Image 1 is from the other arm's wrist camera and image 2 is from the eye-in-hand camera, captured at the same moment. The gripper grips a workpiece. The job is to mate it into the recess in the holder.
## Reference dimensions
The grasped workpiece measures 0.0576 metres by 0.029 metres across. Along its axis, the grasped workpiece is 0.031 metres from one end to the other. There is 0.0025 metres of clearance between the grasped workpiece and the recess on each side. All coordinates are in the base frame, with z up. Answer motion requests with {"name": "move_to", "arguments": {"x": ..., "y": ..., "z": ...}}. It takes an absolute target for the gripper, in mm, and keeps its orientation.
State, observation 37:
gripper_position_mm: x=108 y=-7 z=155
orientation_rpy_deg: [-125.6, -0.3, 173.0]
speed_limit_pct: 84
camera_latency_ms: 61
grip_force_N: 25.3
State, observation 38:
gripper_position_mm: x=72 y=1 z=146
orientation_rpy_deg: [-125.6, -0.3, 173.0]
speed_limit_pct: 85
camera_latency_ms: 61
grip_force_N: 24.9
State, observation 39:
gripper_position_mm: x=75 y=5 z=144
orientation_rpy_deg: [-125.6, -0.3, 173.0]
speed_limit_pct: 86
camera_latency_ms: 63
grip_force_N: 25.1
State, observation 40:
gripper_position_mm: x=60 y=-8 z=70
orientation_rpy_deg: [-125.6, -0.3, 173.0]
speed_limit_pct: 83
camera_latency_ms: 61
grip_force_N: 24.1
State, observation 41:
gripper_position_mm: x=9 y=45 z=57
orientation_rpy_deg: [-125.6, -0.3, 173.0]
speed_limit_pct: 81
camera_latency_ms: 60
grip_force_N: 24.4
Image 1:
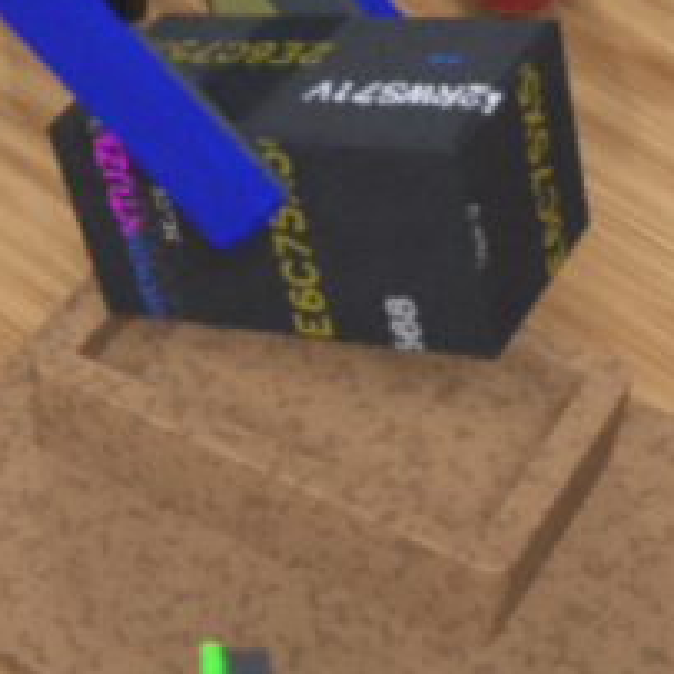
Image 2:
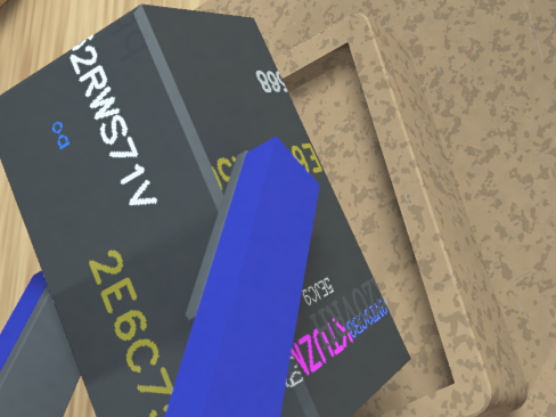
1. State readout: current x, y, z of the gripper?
x=9 y=45 z=57

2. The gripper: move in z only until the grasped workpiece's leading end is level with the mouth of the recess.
{"name": "move_to", "arguments": {"x": 9, "y": 45, "z": 41}}

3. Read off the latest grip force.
24.4 N

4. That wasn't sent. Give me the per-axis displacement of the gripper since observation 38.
x=-63 y=44 z=-89
